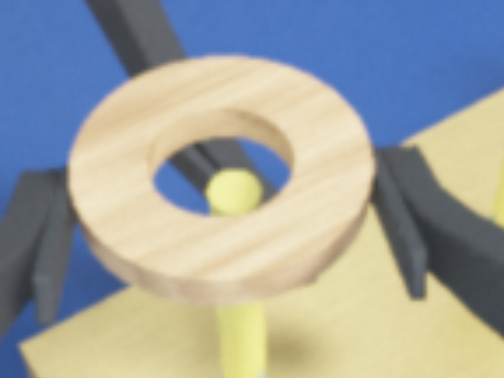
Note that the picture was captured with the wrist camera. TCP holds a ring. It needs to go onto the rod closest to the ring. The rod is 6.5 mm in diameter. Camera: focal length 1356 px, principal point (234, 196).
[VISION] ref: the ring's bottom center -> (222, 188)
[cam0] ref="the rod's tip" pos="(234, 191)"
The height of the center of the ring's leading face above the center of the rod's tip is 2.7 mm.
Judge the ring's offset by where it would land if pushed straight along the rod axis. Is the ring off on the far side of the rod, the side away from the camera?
No
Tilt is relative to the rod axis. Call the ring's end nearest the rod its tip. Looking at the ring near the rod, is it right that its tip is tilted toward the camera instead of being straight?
Yes
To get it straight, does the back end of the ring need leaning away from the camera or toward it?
Toward the camera
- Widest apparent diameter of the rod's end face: 51 px
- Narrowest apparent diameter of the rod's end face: 41 px
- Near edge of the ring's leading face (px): (228, 307)
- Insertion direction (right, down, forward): [0.03, 0.59, 0.81]
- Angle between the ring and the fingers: 60.2°
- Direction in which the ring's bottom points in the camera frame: [0.03, 0.66, 0.75]
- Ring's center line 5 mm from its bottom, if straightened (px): (220, 164)
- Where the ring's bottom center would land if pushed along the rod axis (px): (223, 201)
